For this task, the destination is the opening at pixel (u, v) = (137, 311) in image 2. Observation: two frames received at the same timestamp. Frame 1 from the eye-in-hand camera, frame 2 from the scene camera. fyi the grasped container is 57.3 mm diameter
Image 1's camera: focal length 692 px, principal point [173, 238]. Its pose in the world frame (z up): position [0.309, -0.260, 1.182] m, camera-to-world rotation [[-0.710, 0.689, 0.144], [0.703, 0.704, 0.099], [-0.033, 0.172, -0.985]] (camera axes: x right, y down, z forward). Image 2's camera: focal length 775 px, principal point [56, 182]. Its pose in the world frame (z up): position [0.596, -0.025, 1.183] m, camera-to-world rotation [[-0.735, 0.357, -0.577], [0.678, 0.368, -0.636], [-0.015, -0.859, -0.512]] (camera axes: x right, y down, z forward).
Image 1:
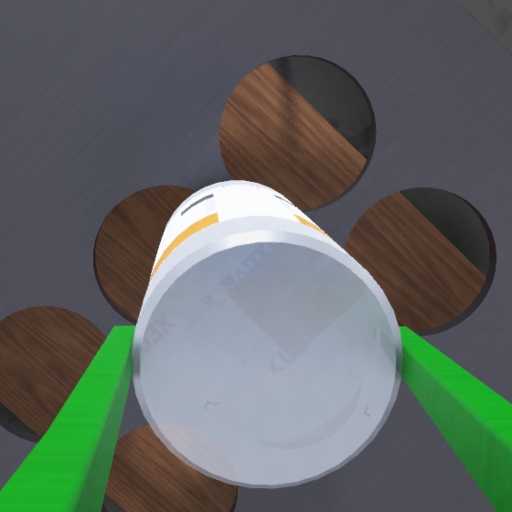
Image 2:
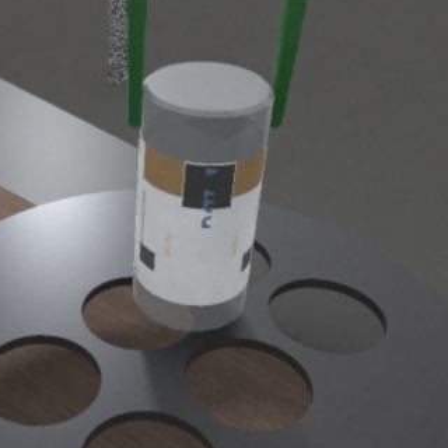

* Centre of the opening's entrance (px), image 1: [167, 260]
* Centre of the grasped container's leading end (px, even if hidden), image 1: [235, 255]
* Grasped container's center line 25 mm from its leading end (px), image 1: [239, 269]
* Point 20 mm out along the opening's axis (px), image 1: [165, 271]
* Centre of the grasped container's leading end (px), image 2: [188, 296]
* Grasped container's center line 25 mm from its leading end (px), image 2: [191, 257]
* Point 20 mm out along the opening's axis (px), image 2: [139, 280]
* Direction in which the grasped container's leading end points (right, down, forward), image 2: [0.01, 0.86, 0.51]
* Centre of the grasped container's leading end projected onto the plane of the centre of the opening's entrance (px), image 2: [187, 307]
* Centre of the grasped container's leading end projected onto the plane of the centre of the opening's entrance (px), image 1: [234, 251]
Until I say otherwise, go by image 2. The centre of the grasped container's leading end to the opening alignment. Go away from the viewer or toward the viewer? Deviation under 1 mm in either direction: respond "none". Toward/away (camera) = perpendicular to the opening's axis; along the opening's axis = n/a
Toward
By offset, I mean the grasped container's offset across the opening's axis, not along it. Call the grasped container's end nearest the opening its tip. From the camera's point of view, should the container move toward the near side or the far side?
Toward the near side.
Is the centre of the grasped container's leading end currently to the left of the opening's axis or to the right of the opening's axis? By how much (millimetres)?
25.3 mm right
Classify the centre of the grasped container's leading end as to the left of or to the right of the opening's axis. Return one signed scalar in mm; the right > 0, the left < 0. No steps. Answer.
25.3
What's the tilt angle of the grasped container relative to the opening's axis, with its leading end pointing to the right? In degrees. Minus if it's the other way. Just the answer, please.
0
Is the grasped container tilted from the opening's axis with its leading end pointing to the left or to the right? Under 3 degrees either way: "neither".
neither
